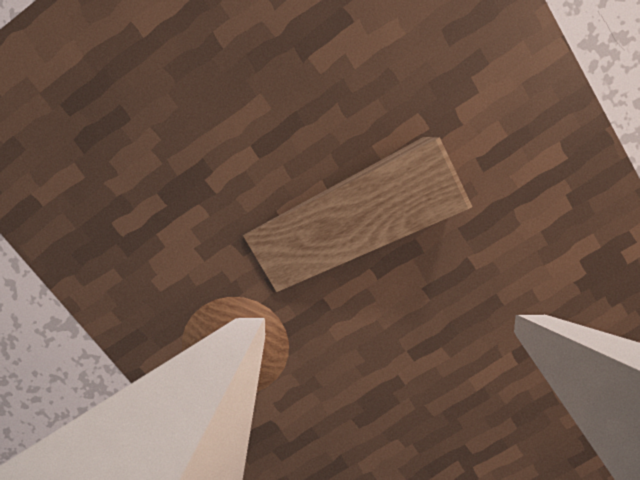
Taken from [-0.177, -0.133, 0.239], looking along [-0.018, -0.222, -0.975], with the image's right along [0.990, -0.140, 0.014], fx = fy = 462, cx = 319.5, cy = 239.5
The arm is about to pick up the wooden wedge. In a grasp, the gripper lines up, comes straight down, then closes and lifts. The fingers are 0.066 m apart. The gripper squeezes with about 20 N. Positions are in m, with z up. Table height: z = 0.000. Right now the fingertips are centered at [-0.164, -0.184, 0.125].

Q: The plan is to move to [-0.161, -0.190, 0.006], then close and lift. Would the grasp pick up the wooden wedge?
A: No.
